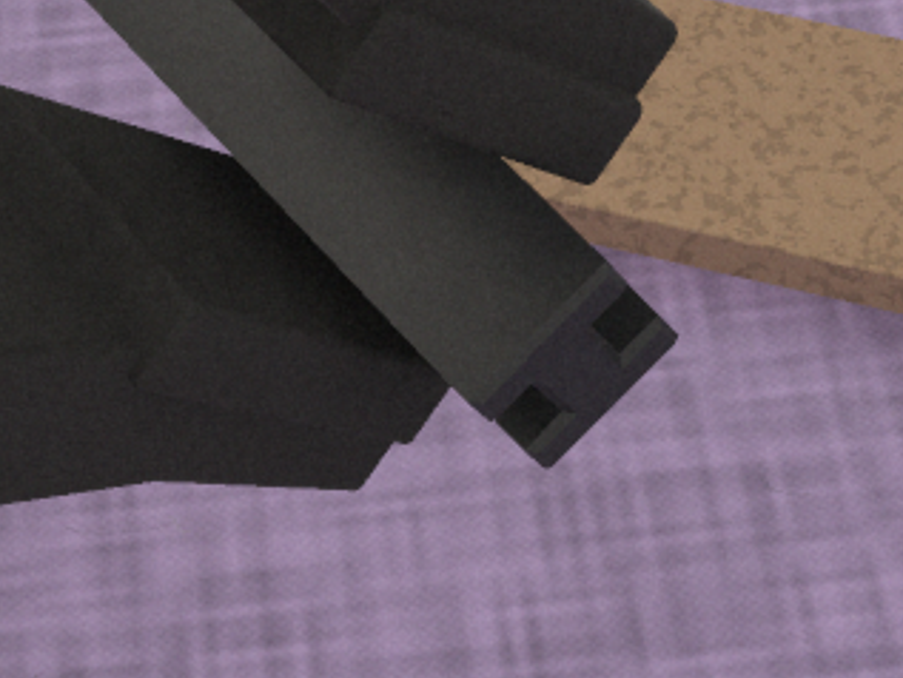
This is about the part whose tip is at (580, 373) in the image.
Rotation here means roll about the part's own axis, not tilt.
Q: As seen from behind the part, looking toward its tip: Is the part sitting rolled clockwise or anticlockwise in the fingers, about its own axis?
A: anticlockwise

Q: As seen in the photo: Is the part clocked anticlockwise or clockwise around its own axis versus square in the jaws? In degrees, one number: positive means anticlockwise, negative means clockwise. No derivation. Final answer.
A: -17
